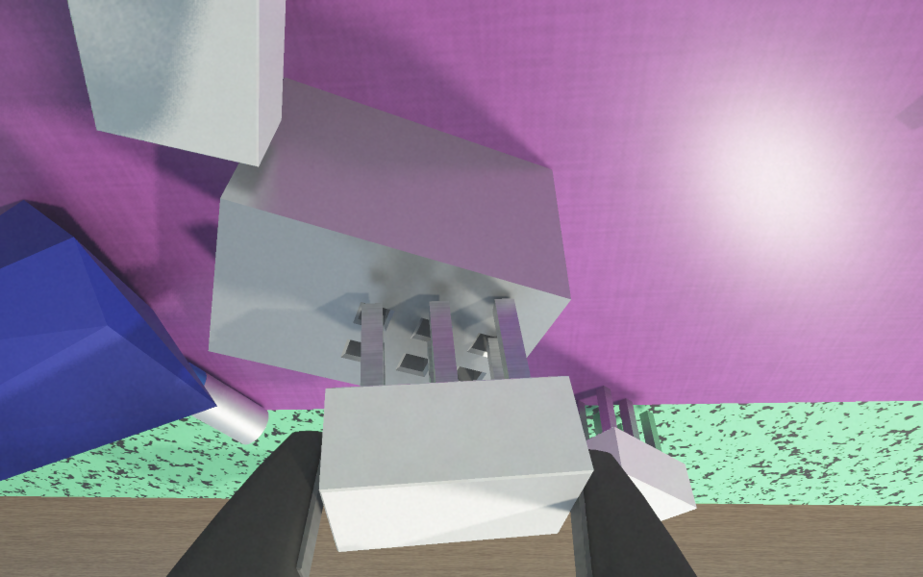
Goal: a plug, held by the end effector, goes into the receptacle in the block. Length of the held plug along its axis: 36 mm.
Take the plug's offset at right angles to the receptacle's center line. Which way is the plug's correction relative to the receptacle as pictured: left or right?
Left
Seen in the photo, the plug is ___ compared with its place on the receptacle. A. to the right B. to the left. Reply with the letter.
A
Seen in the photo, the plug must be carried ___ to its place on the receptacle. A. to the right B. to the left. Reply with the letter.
B
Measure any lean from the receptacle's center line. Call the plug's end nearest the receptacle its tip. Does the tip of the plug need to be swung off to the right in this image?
Yes.
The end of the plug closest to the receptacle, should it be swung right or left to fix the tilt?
It should be swung right.
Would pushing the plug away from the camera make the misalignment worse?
No
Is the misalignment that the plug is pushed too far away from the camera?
No
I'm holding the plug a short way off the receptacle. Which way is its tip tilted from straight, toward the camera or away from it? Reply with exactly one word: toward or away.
toward
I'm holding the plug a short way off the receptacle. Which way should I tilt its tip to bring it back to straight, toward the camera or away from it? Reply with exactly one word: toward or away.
away
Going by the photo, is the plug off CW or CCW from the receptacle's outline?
It's off 17° CCW.
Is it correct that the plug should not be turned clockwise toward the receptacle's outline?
No
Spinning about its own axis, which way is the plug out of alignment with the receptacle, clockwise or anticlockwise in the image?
It's out anticlockwise.
